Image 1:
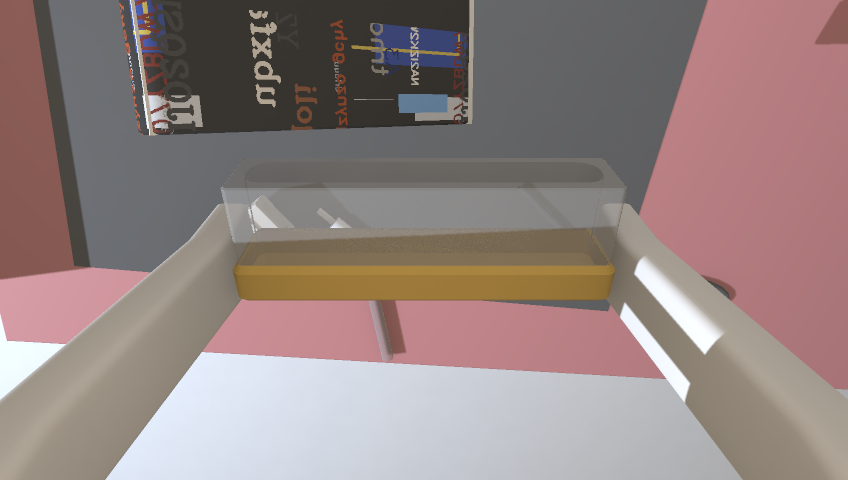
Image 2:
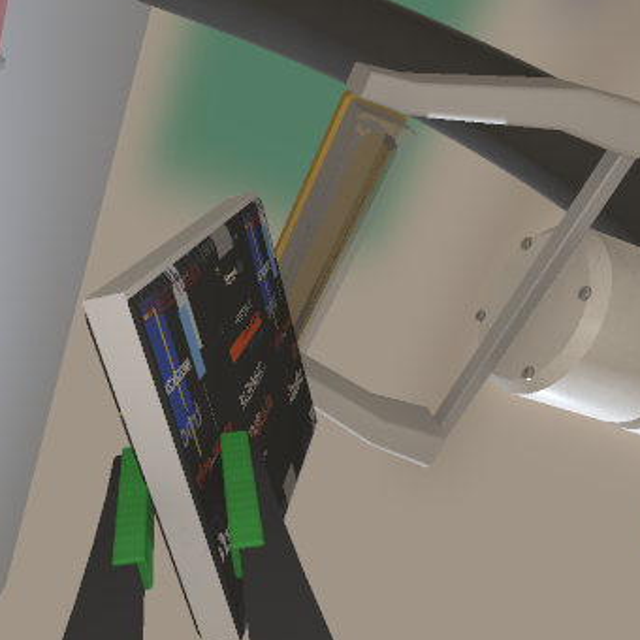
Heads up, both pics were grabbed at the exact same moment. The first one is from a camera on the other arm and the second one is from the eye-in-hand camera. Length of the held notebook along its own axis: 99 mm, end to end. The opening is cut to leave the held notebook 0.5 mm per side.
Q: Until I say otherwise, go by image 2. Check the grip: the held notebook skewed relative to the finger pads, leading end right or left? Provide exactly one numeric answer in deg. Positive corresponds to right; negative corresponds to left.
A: +19
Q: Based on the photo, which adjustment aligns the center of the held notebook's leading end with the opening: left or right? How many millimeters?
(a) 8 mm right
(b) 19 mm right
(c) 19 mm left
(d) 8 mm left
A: b
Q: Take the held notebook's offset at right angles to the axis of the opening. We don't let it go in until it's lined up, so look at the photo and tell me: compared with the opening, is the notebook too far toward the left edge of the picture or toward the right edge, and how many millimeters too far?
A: Toward the left edge, 19 mm
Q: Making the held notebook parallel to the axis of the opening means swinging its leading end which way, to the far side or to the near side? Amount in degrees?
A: near side, 9°
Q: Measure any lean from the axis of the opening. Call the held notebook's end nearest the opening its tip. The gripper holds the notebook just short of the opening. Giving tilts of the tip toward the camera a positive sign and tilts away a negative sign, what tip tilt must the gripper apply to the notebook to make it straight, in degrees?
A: +9°
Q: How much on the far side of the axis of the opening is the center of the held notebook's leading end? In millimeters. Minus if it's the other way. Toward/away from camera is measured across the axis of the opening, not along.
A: +14
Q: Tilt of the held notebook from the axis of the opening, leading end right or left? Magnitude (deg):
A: right, 14°
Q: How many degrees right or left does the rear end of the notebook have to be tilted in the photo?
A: 14° right.
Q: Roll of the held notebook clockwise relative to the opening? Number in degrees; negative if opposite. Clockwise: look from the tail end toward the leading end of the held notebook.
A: -38
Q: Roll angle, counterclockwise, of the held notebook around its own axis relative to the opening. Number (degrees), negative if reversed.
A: +38
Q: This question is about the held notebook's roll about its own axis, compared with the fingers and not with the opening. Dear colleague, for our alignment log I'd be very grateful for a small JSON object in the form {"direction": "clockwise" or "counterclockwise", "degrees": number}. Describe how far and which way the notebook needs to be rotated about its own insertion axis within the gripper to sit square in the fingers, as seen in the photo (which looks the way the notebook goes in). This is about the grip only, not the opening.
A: {"direction": "clockwise", "degrees": 8}
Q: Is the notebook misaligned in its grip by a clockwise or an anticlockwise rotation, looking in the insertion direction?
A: Anticlockwise
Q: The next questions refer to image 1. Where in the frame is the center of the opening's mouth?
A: [423, 171]
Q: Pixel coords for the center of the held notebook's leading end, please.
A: [333, 127]
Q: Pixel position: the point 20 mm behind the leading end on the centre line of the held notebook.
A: [328, 38]
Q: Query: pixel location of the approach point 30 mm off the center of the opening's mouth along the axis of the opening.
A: [423, 35]
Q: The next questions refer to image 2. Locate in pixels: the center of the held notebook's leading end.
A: [275, 320]
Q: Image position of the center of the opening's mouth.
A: [323, 259]
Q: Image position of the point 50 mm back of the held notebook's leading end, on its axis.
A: [234, 386]
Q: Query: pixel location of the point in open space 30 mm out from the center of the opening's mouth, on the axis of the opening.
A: [335, 299]
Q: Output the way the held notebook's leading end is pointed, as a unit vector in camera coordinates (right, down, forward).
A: [0.30, -0.40, 0.86]
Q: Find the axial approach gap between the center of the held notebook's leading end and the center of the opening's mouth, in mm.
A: 8 mm
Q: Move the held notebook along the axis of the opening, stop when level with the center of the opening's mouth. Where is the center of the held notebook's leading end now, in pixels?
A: [274, 309]
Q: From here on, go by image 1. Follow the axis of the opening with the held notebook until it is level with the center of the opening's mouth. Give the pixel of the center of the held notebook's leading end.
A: [336, 159]
